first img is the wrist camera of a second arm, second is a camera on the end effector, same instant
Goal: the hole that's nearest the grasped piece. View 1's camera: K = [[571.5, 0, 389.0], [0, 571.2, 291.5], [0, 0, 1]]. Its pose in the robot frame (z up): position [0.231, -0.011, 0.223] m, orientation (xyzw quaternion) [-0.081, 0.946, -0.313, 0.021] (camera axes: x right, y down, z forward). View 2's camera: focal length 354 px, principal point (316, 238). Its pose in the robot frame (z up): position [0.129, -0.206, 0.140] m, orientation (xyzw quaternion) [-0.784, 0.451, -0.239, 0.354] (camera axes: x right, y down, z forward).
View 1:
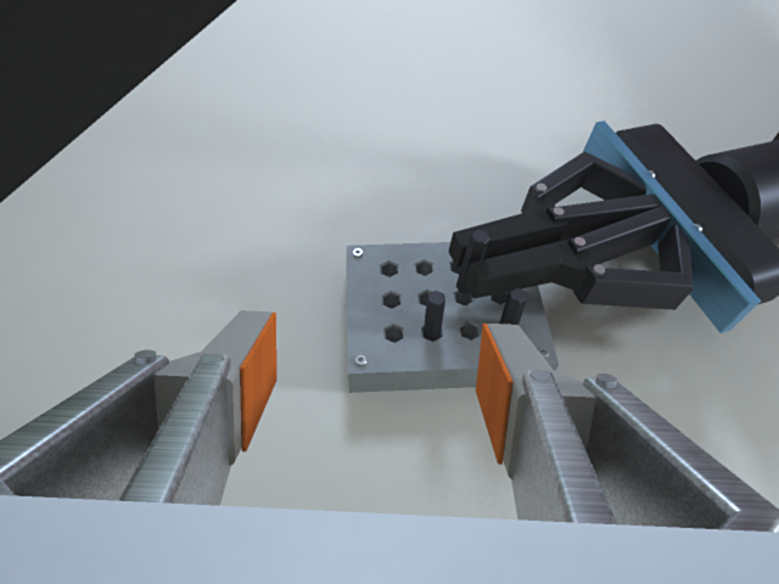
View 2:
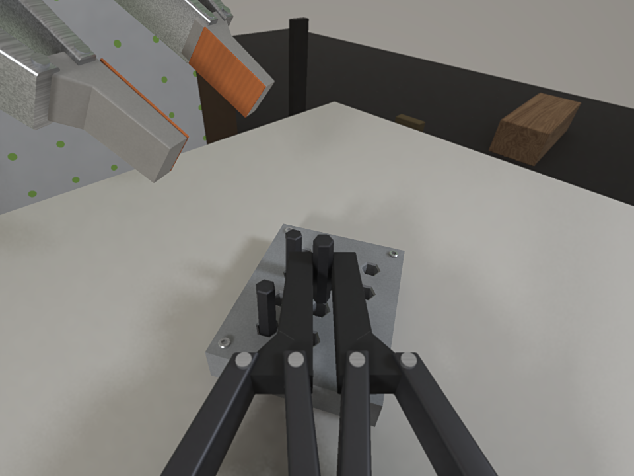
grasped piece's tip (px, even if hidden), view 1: (464, 288)
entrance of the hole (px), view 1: (464, 297)
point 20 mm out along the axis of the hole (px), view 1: (469, 269)
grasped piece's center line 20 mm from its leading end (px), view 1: (473, 259)
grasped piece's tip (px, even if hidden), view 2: (320, 298)
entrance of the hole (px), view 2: (319, 308)
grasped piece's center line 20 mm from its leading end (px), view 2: (322, 266)
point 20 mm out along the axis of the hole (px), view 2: (321, 276)
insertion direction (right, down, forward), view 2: [-0.06, 0.77, 0.64]
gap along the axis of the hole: 6.4 mm
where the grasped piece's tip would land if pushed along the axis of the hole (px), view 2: (320, 307)
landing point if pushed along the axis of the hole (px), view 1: (462, 296)
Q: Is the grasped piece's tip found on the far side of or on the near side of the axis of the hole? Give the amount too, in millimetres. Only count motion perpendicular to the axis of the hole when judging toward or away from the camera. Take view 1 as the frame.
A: 0.1 mm to the far side
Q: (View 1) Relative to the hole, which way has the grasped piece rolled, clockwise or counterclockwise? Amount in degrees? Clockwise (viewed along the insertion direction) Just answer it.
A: 17° counterclockwise
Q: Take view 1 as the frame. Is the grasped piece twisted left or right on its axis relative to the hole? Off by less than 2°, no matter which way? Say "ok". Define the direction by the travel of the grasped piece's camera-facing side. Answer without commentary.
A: right
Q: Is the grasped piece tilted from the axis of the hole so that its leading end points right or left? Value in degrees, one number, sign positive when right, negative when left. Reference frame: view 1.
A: -4
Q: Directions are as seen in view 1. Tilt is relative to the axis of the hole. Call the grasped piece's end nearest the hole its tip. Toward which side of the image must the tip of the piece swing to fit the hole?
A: Right
